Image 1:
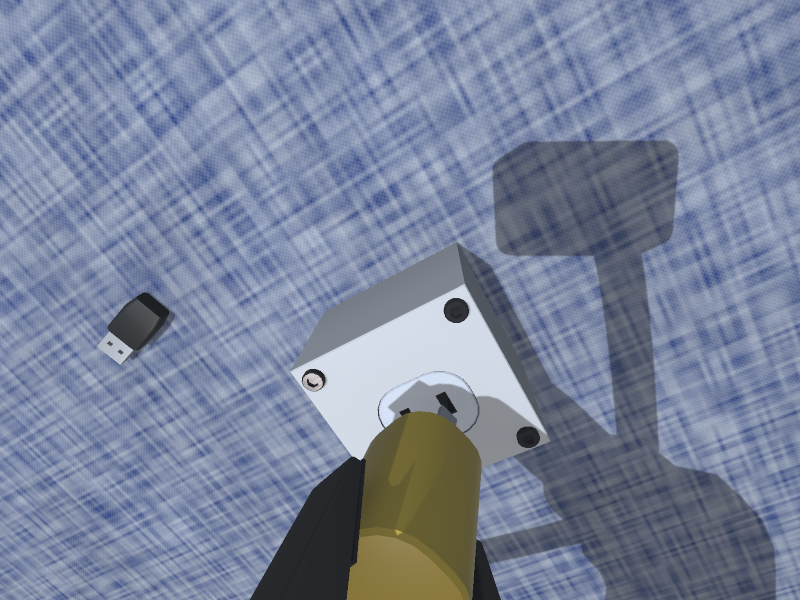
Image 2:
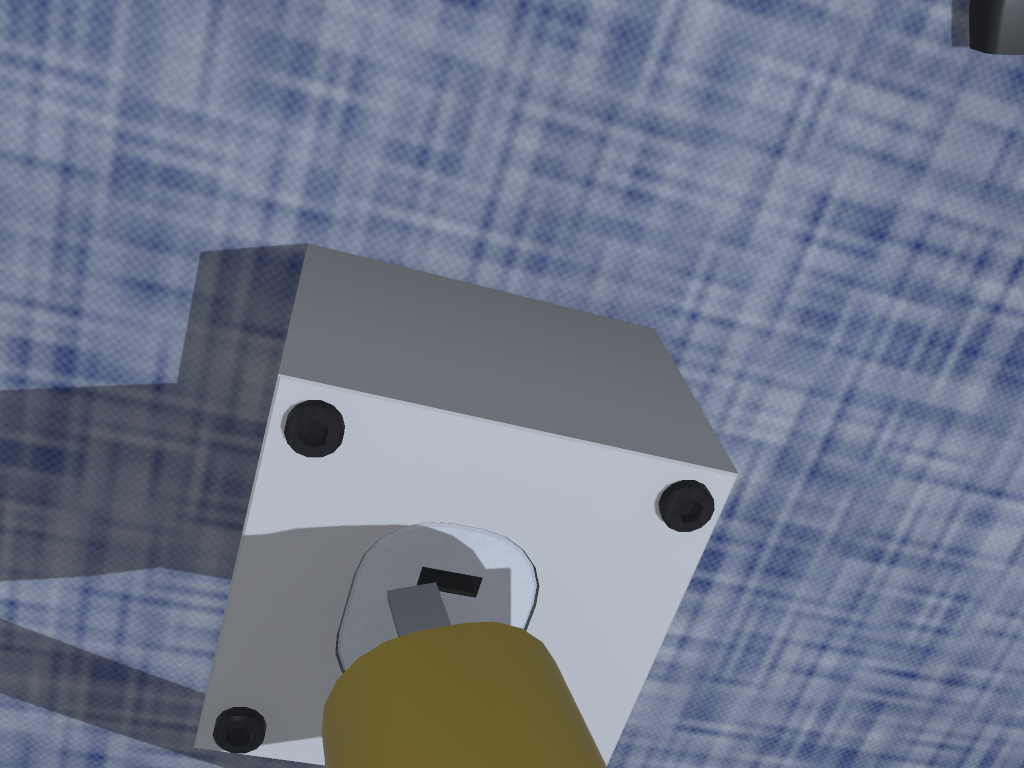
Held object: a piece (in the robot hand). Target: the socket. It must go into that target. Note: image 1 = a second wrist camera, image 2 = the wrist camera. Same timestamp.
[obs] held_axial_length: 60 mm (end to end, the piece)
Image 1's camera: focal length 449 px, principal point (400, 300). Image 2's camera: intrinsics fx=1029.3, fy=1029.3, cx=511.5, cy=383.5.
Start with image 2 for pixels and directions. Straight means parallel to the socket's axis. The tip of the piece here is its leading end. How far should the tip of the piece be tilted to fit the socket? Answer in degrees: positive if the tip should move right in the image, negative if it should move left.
+10°
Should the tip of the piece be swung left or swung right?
It should be swung right.
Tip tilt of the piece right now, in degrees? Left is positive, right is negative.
+10°
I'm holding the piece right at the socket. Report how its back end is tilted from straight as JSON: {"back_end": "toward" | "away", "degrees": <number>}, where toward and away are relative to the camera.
{"back_end": "toward", "degrees": 2}
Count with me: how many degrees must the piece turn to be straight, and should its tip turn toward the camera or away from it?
2 degrees, toward the camera.
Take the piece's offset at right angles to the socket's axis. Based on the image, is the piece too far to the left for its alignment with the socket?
Yes
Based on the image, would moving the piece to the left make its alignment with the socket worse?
Yes
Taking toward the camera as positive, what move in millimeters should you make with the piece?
-0.8 mm
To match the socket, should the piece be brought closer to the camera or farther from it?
Farther
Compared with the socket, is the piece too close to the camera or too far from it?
Too close
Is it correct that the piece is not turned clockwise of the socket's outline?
Yes
